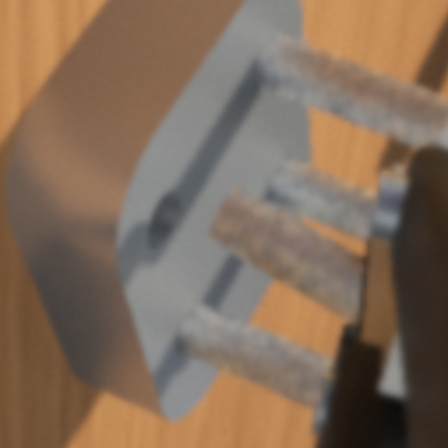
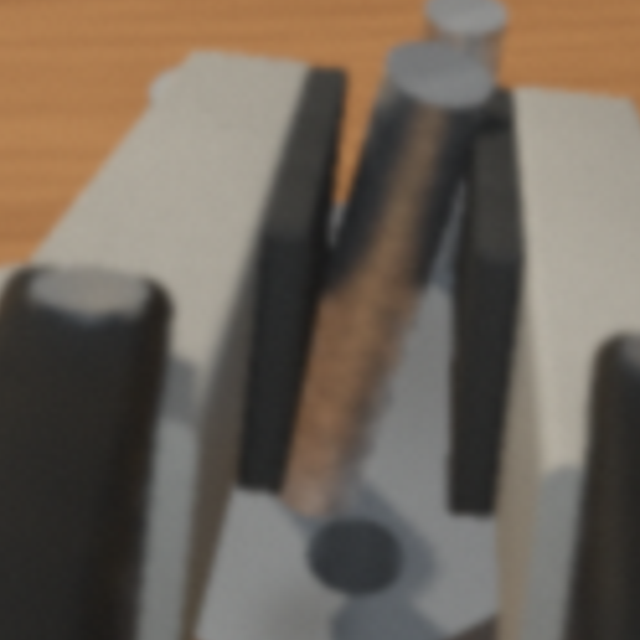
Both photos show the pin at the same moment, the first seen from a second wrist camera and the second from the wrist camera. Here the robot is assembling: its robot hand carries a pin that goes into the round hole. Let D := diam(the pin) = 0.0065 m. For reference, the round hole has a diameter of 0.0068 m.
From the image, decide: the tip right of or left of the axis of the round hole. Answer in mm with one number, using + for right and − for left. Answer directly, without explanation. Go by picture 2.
-3.3
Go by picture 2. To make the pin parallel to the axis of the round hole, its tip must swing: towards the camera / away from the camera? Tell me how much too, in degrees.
0 degrees
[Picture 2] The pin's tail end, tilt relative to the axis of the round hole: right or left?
Right
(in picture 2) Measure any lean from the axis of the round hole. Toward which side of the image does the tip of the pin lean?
Left
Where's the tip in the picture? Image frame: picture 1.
(226, 213)
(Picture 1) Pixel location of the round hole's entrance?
(164, 218)
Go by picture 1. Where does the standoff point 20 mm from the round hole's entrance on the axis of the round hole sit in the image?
(332, 287)
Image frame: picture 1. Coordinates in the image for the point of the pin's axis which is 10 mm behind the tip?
(307, 261)
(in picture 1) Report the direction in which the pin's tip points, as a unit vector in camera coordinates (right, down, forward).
[-0.86, -0.50, 0.12]
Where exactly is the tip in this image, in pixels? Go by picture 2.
(314, 478)
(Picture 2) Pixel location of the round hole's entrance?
(355, 555)
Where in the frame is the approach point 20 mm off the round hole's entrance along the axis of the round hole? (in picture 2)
(381, 327)
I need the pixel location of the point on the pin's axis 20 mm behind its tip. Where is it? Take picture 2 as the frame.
(385, 247)
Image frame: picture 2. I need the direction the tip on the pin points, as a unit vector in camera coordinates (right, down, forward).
[-0.25, 0.86, 0.44]
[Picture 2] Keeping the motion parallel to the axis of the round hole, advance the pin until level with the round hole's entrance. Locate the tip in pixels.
(307, 553)
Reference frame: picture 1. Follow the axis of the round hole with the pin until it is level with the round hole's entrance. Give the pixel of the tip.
(169, 190)
